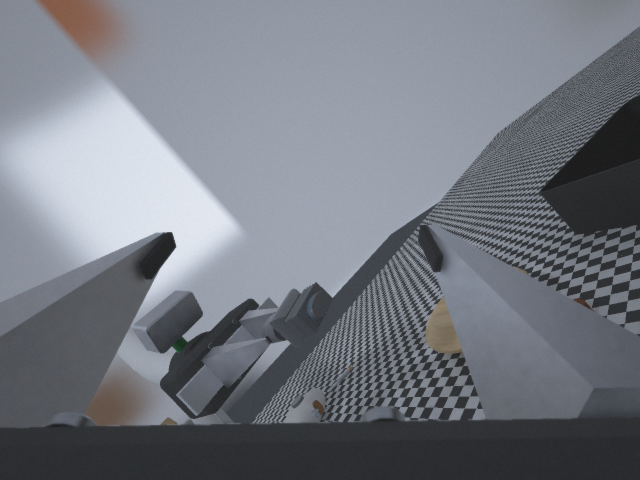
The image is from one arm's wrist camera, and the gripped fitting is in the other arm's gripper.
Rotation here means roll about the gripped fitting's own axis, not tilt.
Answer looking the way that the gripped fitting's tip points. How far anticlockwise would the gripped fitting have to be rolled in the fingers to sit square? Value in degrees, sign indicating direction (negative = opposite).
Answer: 6.6
